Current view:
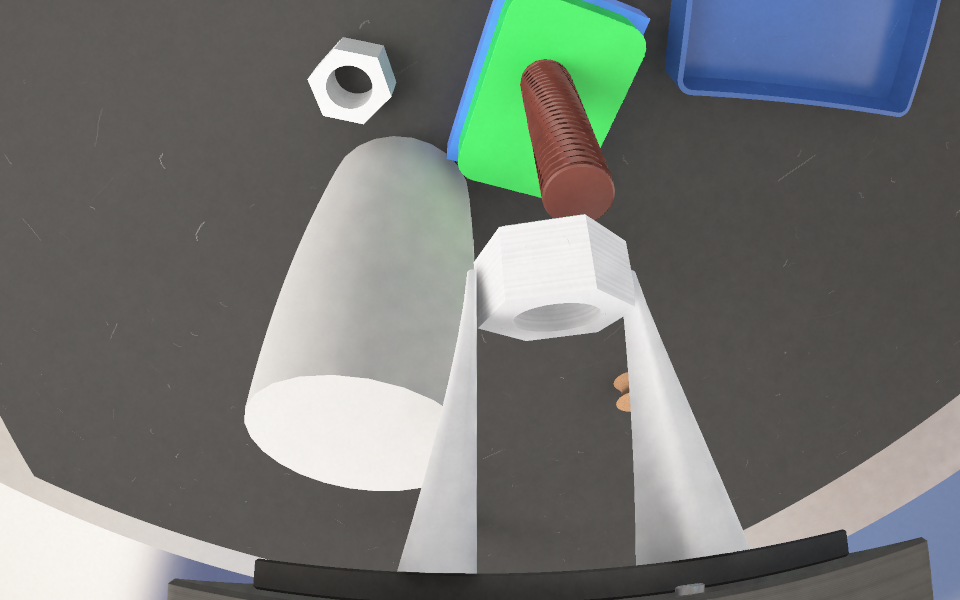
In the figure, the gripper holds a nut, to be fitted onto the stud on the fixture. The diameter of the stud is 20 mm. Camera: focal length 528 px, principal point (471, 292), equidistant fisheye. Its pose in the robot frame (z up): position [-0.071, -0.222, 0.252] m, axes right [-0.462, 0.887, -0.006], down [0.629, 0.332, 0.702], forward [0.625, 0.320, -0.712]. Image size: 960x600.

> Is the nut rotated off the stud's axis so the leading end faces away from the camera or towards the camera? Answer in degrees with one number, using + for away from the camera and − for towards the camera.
-24

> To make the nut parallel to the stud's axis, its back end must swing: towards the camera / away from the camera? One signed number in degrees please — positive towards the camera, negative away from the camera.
24

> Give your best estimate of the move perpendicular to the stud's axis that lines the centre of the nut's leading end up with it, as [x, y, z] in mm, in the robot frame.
[-8.4, 5.9, 0.0]

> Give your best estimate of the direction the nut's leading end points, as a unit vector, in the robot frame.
[-0.34, -0.24, -0.91]

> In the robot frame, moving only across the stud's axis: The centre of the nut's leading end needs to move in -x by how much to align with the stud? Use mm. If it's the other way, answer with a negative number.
8.4

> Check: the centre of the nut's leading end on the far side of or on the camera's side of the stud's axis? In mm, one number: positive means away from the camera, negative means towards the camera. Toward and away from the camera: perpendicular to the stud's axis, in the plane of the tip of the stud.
2.0

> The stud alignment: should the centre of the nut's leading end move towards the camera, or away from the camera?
towards

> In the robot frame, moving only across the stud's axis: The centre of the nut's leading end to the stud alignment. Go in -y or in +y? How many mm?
+y, 5.9 mm

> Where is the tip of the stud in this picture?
(579, 196)

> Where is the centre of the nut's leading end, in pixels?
(549, 250)

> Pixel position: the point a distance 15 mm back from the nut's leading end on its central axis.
(556, 310)

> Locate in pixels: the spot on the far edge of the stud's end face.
(584, 223)

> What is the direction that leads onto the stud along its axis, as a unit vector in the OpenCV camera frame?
[0.01, -0.70, 0.71]

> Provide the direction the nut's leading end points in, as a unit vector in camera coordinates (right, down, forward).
[-0.05, -0.93, 0.36]

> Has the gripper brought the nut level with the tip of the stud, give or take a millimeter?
no

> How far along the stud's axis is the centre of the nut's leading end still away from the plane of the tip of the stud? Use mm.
16.2 mm

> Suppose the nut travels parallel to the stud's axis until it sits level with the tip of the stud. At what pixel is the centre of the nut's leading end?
(542, 210)

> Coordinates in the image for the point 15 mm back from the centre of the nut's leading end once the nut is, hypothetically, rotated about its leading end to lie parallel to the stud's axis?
(556, 295)
